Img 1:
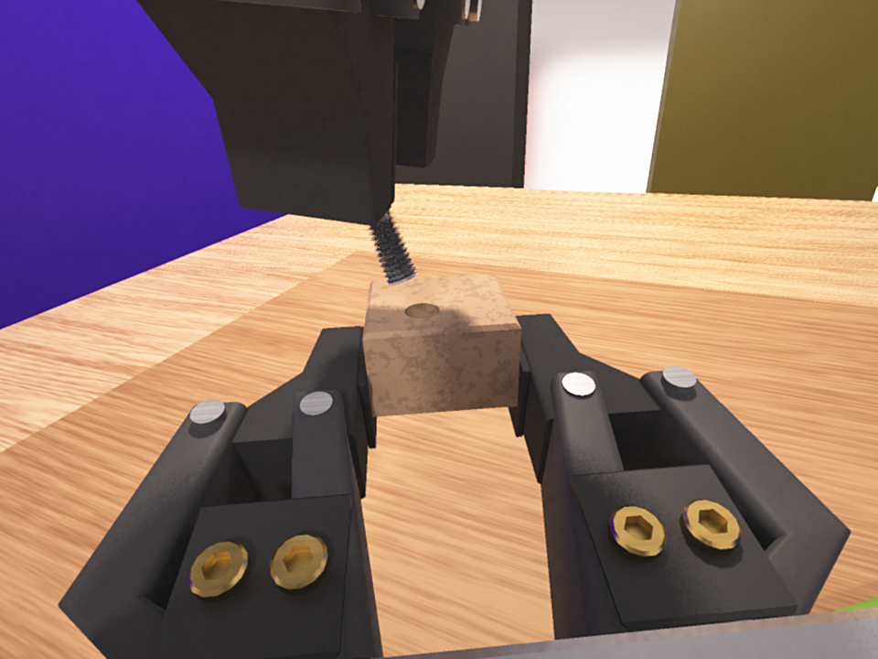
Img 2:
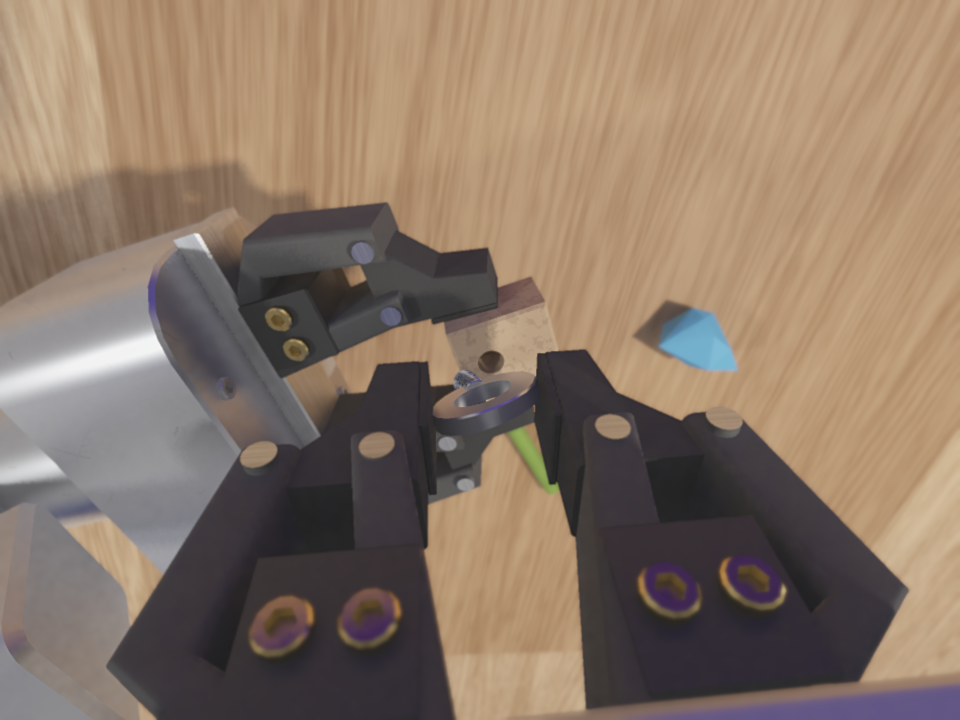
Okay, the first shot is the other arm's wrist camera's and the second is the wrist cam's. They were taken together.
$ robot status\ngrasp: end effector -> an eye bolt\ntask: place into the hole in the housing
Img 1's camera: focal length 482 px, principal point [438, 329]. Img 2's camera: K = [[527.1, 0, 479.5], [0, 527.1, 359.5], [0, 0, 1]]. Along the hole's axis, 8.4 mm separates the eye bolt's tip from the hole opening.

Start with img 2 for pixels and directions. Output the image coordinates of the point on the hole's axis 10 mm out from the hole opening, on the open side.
[497, 386]
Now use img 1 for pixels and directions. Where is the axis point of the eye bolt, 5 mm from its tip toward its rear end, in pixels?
[390, 248]
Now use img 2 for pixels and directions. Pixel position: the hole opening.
[491, 362]
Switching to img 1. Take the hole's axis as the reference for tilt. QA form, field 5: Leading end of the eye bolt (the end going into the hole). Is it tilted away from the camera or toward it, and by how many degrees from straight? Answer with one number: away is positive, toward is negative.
-13°
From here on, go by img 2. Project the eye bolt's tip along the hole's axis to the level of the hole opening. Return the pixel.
[461, 361]
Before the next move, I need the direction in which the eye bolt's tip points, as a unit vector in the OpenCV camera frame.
[-0.22, -0.15, 0.96]
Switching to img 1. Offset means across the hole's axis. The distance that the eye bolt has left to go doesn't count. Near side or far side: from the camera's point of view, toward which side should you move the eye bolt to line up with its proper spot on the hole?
Far side
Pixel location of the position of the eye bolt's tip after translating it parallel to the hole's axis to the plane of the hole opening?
[406, 328]
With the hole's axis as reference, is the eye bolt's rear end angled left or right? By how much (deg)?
Left, 17°
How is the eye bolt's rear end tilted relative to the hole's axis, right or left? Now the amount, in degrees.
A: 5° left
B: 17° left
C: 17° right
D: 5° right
B
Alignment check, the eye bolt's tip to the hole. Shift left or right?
Right
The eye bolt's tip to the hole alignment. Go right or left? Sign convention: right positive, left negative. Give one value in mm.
3
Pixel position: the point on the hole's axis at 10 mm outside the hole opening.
[418, 254]
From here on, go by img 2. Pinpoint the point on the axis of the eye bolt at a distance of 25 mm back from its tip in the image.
[494, 410]
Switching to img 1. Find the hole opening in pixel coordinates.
[422, 310]
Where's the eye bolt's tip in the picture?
[403, 279]
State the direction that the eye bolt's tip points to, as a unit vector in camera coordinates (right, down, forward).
[0.35, 0.90, 0.27]
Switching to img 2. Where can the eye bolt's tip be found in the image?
[464, 381]
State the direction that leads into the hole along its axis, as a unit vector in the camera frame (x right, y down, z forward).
[-0.12, -0.49, 0.86]
